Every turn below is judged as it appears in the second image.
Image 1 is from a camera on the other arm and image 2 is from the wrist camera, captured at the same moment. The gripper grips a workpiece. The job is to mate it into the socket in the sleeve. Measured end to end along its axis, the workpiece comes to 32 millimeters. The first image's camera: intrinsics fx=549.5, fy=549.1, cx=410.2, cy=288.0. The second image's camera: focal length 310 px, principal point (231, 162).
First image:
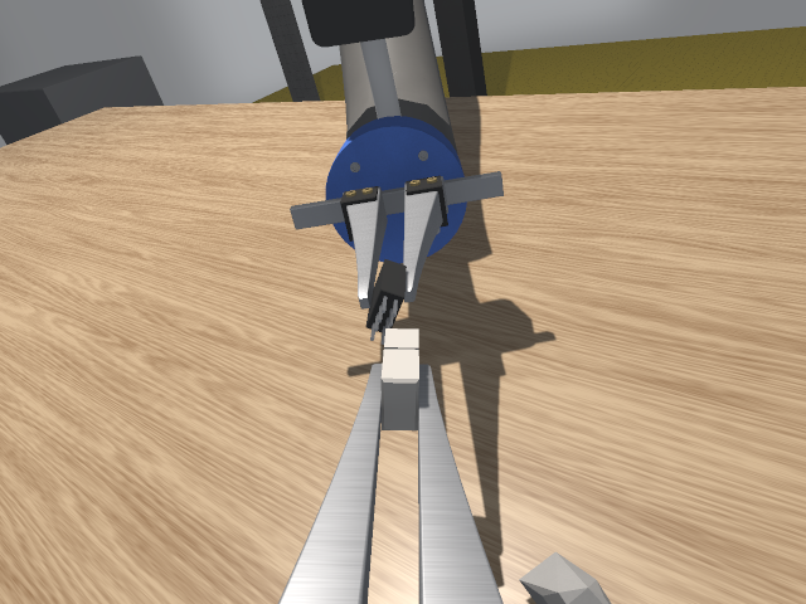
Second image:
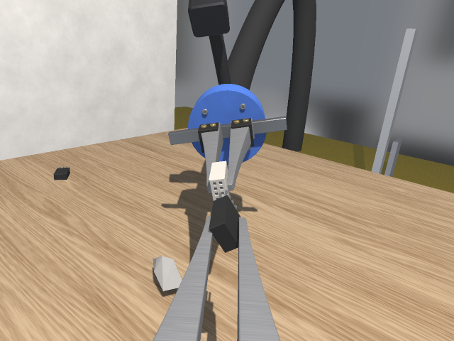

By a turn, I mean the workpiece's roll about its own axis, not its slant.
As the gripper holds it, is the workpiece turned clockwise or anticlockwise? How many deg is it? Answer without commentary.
30 deg anticlockwise
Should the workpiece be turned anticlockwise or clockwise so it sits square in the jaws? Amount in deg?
30 deg clockwise
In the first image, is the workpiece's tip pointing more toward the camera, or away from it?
toward
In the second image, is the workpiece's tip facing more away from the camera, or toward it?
away
